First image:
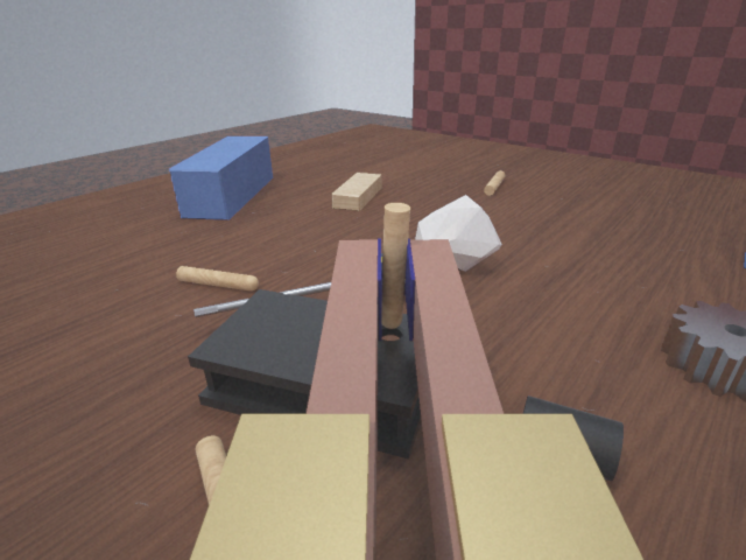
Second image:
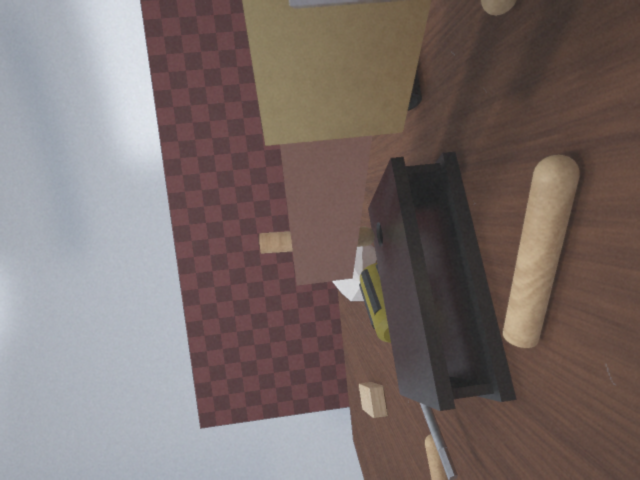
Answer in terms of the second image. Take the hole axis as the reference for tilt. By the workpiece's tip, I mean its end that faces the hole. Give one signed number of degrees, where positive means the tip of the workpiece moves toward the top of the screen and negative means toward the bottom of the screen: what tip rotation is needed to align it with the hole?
3
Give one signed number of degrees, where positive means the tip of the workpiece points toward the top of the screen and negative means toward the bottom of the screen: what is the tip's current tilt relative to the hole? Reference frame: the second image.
-3
